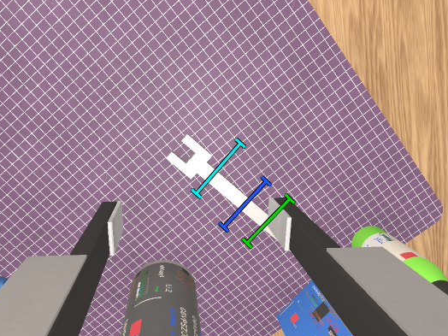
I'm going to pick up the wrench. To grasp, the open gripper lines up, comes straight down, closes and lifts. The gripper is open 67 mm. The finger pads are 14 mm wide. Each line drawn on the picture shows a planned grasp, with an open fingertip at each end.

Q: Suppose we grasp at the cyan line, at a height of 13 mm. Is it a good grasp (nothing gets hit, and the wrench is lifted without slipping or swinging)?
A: No.
